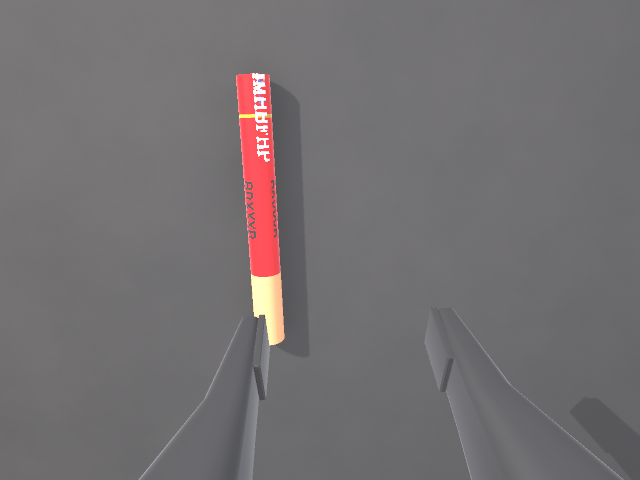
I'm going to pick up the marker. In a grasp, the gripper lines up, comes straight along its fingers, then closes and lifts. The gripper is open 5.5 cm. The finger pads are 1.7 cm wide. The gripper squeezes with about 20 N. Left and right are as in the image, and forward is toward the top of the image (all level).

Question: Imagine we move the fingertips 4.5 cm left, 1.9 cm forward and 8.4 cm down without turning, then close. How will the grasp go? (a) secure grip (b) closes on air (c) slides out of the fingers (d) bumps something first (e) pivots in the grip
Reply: a

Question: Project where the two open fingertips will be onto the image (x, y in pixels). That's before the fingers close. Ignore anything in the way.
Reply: (196, 221) and (301, 217)
